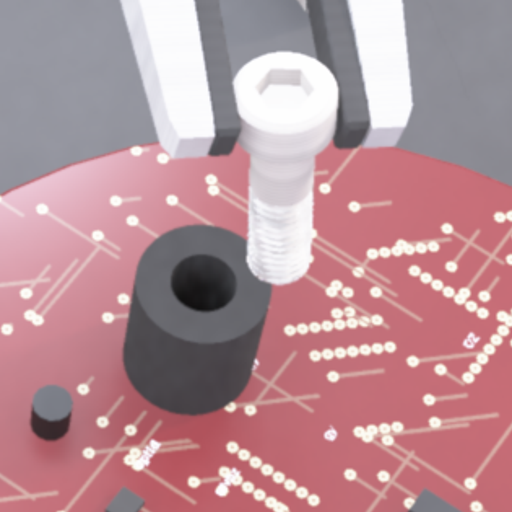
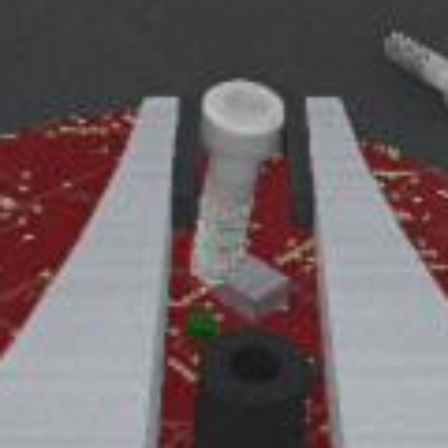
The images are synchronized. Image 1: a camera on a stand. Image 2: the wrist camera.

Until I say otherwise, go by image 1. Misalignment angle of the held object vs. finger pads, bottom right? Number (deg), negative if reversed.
9
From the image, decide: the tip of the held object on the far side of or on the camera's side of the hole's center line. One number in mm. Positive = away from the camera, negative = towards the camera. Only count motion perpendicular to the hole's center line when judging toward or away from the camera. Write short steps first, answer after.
Image 1: bottom at (278, 261), hole at (203, 283)
Image 2: bottom at (214, 267), hole at (254, 364)
Let g be the gap along the axis, d the offset away from image 1's camera, and s the offset to the right in image 1
s ≈ 6.6 mm
In image 1 it looks 3.5 mm out along the axis: 0.52 g + 0.85 d - 0.02 s = 3.5
In image 2 it looks 10.7 mm out along the axis: 0.77 g - 0.61 d + 0.19 s = 10.7
Solving: g = 10.5 mm, d = -2.2 mm
Final answer: -2.2
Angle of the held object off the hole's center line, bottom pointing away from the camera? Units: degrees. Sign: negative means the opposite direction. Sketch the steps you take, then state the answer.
If it were straight, the held object would be seen about 32° from end-on
It's seen about 38° from end-on
Its top leans 38 - 32 = 6° away from the camera, so its bottom points towards the camera
Final answer: -6
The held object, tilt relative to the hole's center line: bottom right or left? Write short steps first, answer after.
Bottom at (278, 261)
20 mm back along its center line: (283, 123)
If it were straight, that would be at (308, 143)
The difference has a component of 29.2 px left
At about 11.28 px/mm, that's 29.2 / 11.28 = 2.6 mm
Its top leans asin(2.6 / 20) = 7° that way, so its bottom points right
Final answer: Right
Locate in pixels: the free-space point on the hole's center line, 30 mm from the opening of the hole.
(239, 110)
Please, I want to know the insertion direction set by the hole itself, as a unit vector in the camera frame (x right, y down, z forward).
[-0.05, 0.46, 0.89]
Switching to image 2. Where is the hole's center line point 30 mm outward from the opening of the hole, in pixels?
(271, 149)
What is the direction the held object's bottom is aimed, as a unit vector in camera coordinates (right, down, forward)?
[-0.15, 0.84, 0.52]
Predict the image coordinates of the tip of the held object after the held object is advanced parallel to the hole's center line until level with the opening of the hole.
(209, 338)
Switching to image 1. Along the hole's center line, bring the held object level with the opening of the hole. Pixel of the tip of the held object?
(264, 316)
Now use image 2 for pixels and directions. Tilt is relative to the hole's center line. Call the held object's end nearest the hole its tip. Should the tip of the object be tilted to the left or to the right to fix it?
The tip should be tilted to the right.
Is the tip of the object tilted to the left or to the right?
The tip is tilted to the left.
